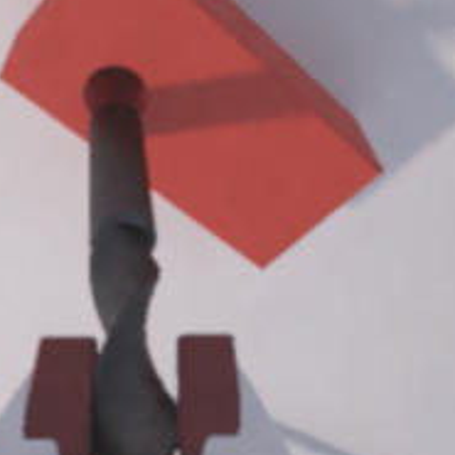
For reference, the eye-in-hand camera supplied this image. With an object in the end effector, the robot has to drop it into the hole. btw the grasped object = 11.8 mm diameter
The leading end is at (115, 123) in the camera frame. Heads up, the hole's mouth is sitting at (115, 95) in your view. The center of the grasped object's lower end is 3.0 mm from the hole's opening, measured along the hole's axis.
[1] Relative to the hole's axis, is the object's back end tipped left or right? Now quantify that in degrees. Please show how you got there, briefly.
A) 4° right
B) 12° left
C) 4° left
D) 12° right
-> Leading end at (115, 123)
50 mm back along its center line: (124, 266)
If it were straight, that would be at (105, 266)
The difference has a component of 19.4 px right
At about 6.21 px/mm, that's 19.4 / 6.21 = 3.1 mm
Its back end leans asin(3.1 / 50) = 4° that way, so its leading end points left
=> A
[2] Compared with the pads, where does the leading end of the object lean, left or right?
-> Left
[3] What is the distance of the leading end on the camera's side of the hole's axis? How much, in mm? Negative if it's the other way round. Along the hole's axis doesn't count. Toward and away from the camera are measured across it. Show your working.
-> Leading end at (115, 123), hole at (115, 95)
Gap along the axis ≈ 3.0 mm
Pushed straight in, it lands at (116, 117)
Its miss has a component of 21.7 px farther from the camera
Scale that way ≈ 4.12 px/mm
Offset = 21.7 / 4.12 = 5.3 mm
=> -5.3
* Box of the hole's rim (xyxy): [82, 64, 148, 125]
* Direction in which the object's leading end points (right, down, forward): [-0.12, -0.60, 0.79]
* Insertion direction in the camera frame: [-0.06, -0.60, 0.80]
